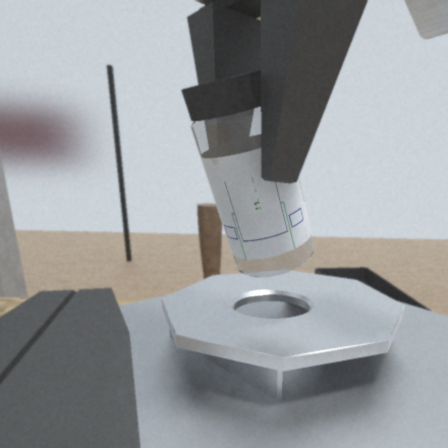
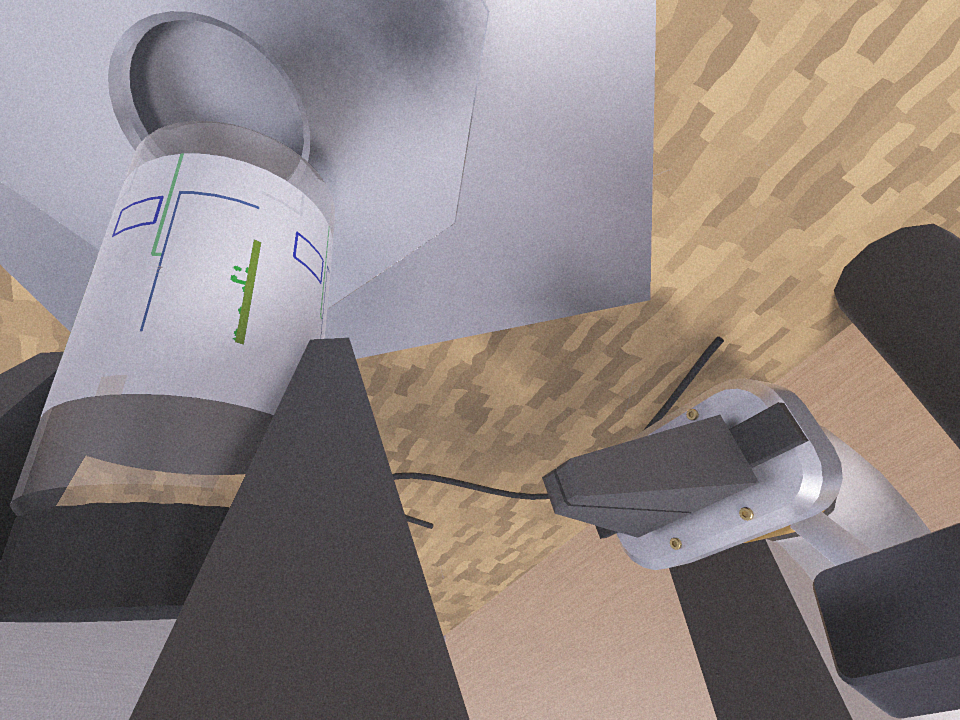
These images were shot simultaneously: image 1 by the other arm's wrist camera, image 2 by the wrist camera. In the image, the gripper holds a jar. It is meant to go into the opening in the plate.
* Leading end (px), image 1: (276, 259)
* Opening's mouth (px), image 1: (272, 303)
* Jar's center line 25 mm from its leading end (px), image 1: (263, 213)
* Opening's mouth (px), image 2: (214, 122)
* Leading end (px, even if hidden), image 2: (241, 195)
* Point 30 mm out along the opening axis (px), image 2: (168, 174)
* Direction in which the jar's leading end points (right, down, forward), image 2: [-0.06, -0.89, 0.46]
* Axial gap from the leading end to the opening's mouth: 28 mm
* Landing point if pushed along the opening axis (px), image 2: (272, 144)
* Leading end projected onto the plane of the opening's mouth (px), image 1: (275, 312)
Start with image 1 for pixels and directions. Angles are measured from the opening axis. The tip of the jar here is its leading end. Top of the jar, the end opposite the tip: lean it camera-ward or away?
Away
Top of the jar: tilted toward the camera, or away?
Toward
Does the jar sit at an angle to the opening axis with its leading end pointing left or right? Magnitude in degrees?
15 degrees right
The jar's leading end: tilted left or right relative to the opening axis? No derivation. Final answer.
Right
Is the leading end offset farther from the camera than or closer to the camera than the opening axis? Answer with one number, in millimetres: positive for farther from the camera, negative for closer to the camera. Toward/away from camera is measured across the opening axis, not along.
-14
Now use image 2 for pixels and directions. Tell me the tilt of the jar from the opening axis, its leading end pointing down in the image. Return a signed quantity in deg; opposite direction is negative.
-18
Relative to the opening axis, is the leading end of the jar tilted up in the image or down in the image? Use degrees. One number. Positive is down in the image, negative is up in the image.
-18
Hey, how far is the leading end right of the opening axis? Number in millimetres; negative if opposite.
13
